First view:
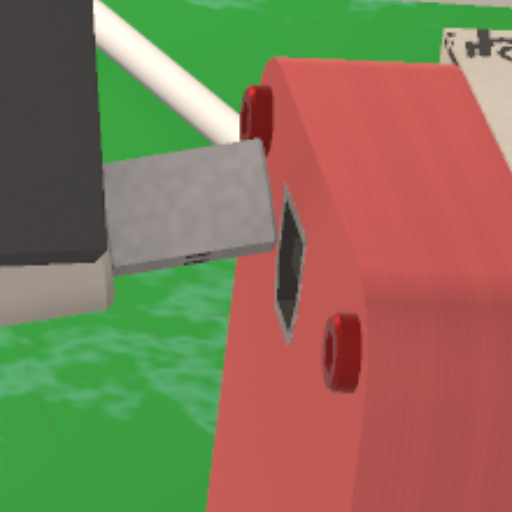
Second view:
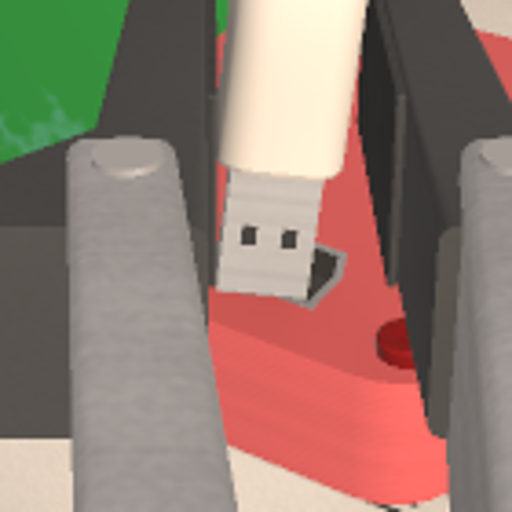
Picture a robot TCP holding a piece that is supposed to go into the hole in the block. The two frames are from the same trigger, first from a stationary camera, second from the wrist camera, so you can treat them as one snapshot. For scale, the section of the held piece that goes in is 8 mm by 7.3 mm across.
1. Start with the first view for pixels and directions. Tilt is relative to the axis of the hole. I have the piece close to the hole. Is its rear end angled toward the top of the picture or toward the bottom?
Bottom
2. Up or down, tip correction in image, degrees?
Down 12°
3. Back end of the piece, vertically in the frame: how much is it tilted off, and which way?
12°, down
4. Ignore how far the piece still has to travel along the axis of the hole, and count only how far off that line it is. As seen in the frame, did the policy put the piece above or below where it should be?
Above
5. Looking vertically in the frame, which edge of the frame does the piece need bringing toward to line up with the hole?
The bottom edge
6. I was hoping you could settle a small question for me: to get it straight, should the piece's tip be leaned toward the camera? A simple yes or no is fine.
No
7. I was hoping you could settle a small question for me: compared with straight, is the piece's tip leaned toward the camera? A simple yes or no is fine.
Yes
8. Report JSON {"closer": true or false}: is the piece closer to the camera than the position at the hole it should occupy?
{"closer": true}
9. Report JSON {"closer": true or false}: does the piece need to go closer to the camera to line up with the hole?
{"closer": false}
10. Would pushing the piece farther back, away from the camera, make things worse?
No
